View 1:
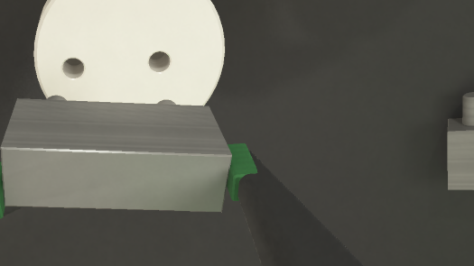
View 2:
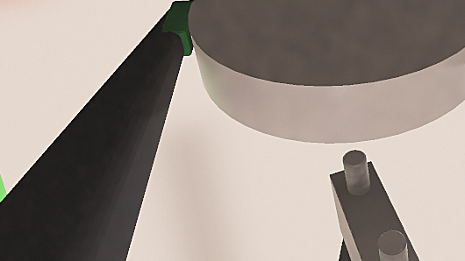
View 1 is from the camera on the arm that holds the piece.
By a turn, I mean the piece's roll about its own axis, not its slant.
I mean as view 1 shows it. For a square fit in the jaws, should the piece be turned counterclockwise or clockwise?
counterclockwise
